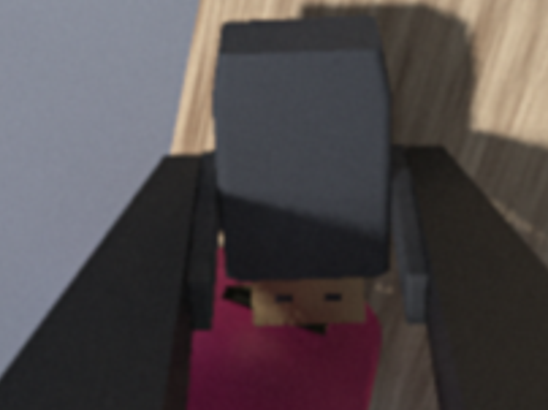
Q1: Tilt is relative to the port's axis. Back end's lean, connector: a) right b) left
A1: b

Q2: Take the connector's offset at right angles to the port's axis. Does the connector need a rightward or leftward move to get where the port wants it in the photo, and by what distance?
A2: Leftward, 4.3 mm

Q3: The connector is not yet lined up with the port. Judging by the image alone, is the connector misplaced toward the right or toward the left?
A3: Toward the right

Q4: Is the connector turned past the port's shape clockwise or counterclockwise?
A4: counterclockwise

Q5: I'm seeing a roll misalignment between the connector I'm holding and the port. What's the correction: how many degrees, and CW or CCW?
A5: 12° CW

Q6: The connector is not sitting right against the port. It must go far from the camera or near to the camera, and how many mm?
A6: Far from the camera, by 2.0 mm.

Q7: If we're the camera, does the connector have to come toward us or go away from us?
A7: away from us

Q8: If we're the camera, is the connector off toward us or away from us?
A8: toward us
